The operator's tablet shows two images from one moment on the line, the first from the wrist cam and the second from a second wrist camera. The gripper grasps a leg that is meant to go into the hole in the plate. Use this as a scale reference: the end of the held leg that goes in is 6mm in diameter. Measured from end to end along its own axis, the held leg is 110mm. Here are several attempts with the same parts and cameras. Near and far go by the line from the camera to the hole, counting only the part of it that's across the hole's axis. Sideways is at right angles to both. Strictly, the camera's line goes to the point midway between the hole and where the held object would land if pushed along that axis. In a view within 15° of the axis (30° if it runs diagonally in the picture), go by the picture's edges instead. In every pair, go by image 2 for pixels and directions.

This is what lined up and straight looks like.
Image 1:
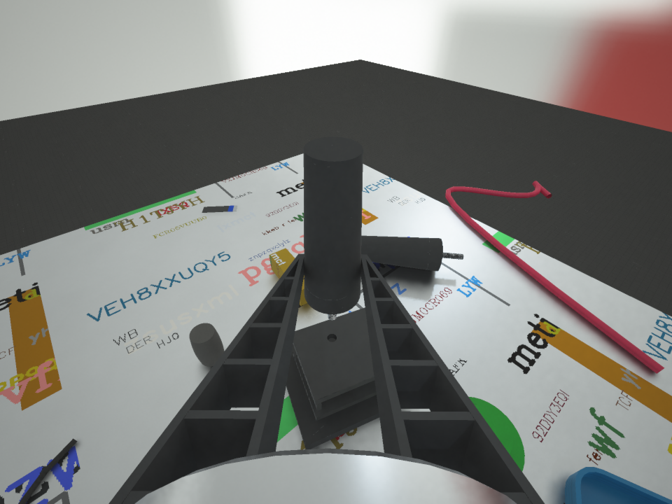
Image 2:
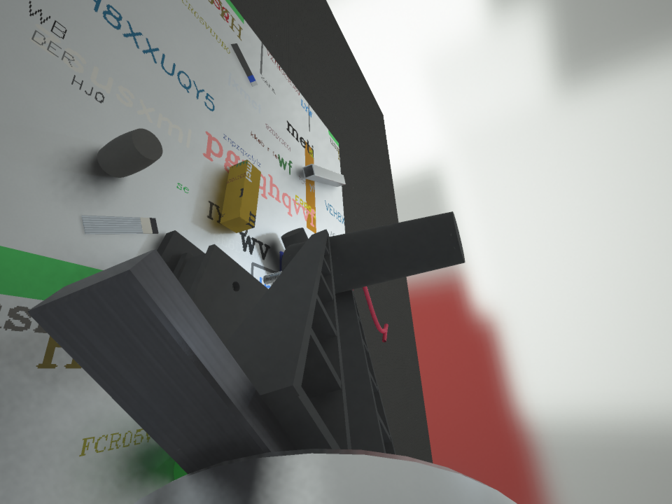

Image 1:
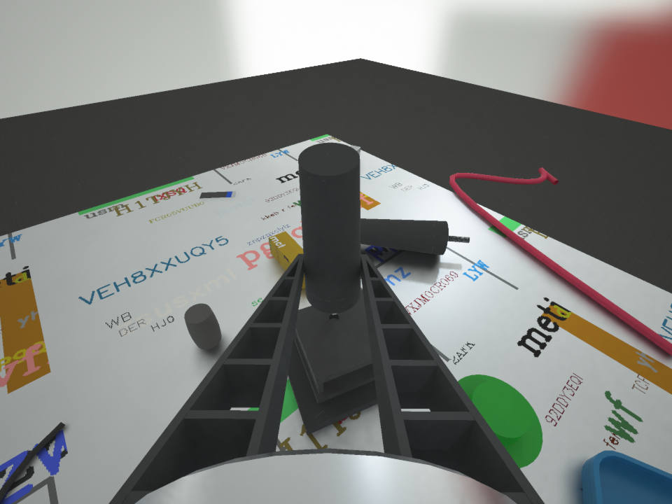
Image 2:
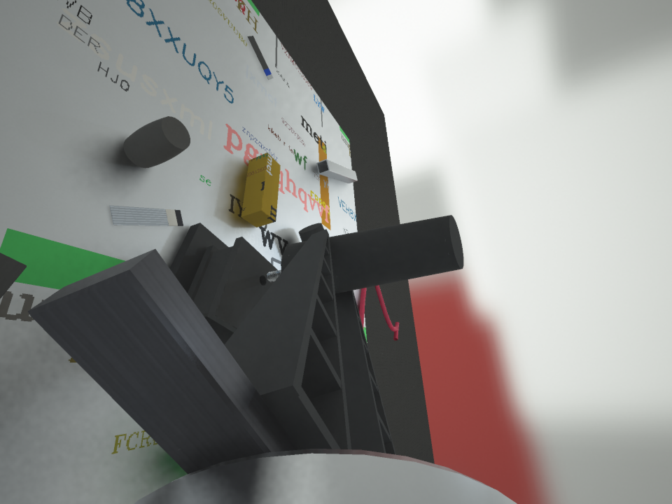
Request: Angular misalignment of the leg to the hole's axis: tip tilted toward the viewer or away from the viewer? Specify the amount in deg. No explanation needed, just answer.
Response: Away, 6°
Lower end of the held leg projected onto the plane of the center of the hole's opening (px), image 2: (264, 278)

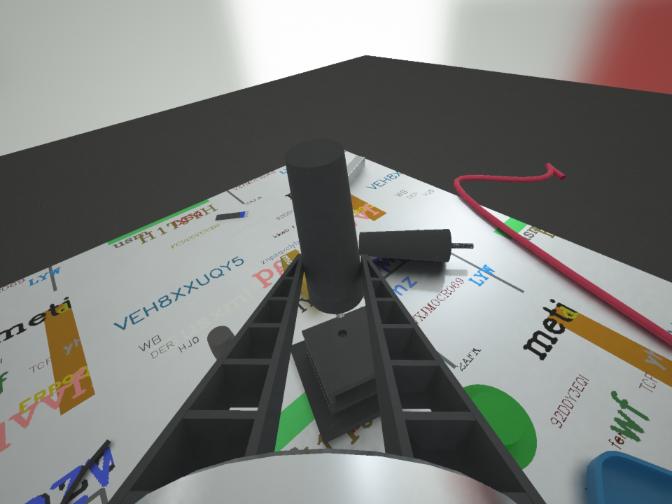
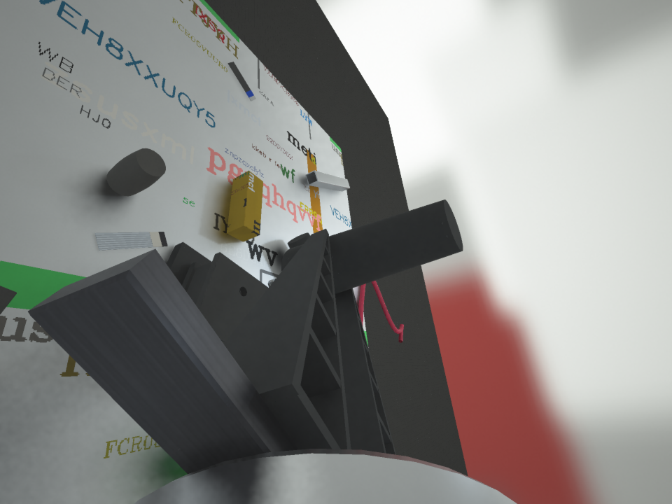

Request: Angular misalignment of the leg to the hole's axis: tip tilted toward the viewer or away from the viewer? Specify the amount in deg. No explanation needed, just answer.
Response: Away, 2°
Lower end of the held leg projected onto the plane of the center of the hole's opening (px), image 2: (240, 294)

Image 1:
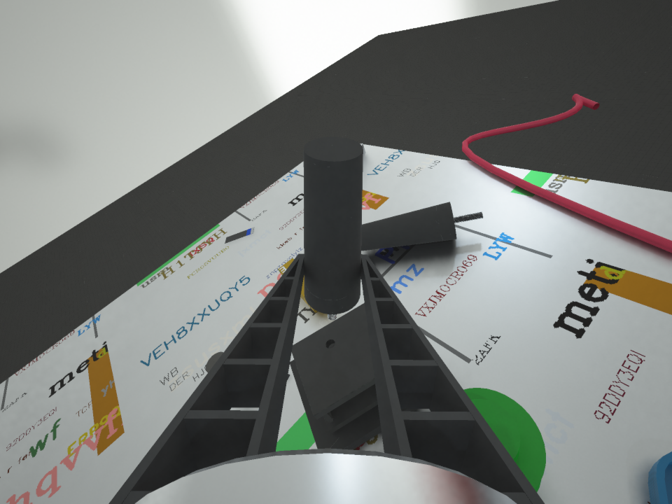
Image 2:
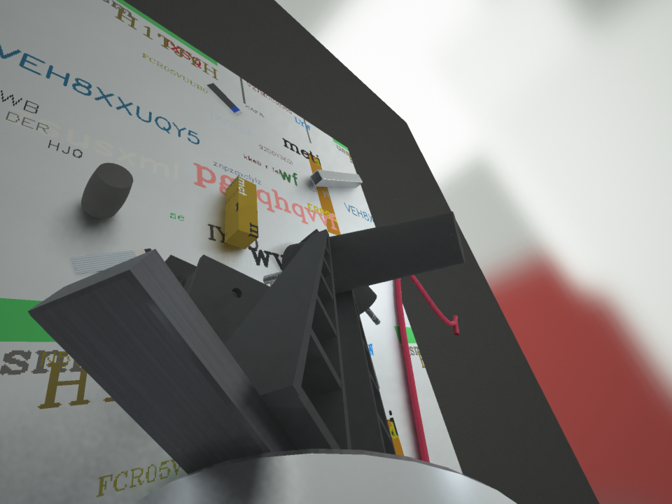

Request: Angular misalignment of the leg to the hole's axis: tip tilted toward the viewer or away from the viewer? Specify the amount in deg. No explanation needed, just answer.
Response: Toward, 5°
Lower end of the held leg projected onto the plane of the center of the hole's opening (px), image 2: (253, 289)
